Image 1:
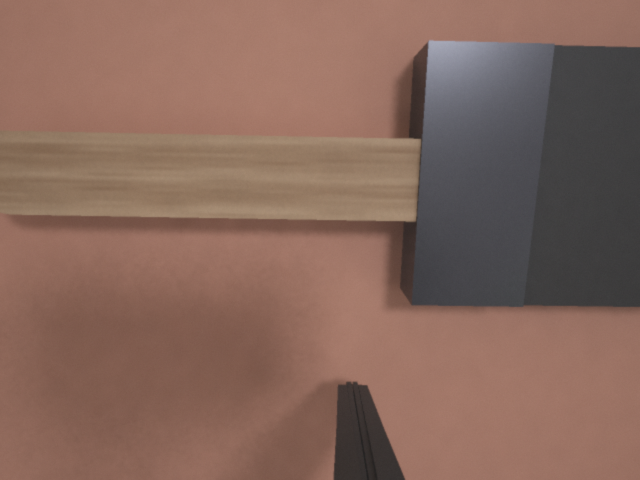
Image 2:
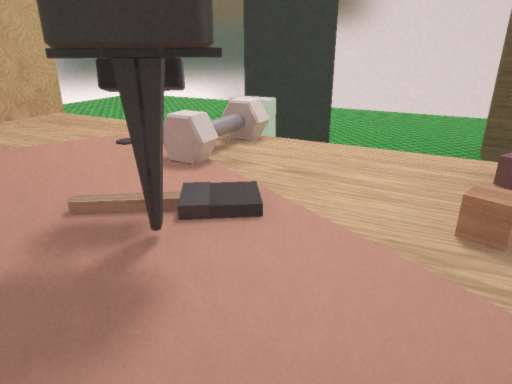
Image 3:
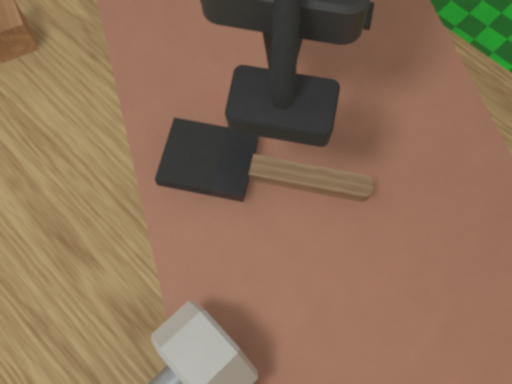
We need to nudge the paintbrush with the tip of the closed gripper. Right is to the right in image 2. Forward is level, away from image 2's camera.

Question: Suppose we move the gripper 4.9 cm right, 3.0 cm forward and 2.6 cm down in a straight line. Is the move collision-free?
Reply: No.
